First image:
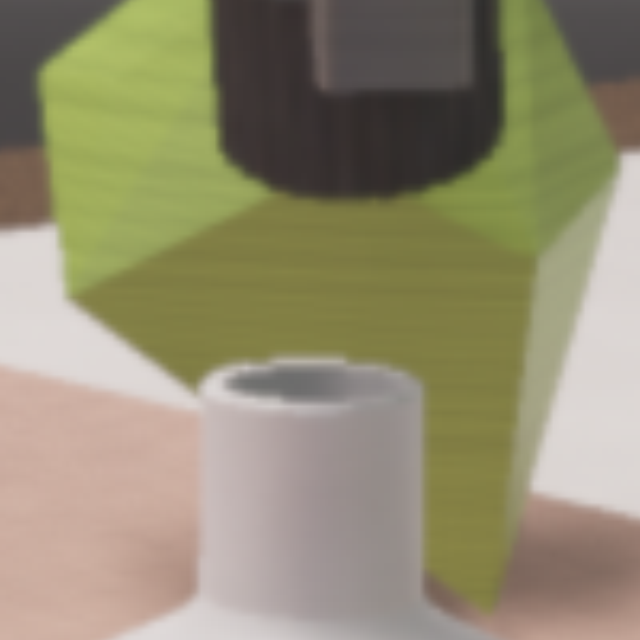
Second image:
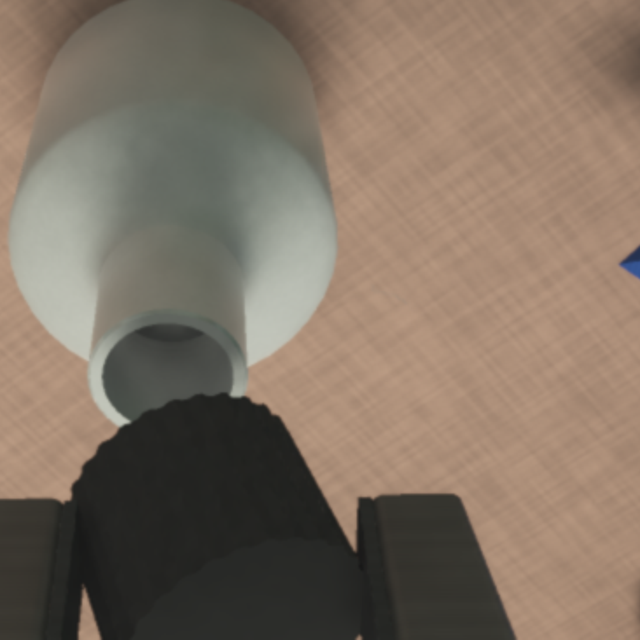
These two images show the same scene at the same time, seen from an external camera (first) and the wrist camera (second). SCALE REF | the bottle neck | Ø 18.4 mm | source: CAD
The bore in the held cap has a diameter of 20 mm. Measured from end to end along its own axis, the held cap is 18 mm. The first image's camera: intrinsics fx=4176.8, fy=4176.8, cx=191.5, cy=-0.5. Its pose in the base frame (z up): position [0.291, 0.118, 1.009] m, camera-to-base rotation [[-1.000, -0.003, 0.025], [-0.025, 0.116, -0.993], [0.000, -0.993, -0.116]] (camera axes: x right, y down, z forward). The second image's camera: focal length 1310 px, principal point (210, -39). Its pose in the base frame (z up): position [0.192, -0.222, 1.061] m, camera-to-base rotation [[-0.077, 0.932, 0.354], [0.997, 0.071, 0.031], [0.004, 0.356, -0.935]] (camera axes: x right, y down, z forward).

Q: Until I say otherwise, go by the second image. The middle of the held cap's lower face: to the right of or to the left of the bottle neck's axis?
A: right
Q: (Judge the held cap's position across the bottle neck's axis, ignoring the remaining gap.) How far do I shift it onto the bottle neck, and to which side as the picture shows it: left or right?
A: 1.9 mm to the left
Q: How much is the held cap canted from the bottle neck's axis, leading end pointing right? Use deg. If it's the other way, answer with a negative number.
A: -20
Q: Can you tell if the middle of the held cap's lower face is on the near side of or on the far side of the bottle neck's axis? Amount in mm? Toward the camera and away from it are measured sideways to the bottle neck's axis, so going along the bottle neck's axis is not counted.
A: near side, 3.8 mm
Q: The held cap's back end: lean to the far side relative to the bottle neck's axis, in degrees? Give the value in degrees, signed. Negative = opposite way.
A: +4
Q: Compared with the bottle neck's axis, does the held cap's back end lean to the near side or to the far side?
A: far side
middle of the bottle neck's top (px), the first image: (312, 383)
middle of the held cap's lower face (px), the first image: (361, 131)
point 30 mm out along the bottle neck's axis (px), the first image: (313, 21)
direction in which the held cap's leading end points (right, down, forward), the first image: [0.07, 0.89, 0.45]
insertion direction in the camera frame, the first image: [0.00, 0.99, 0.12]
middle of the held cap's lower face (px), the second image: (182, 487)
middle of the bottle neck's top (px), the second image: (167, 378)
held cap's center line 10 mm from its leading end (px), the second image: (217, 569)
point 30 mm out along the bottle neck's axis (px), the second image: (159, 589)
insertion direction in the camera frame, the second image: [0.00, -0.36, 0.93]
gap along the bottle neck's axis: 21.2 mm
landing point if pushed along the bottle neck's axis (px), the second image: (185, 350)
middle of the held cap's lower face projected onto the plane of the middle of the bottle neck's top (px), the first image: (360, 387)
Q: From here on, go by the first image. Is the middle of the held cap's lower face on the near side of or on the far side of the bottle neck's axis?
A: near side
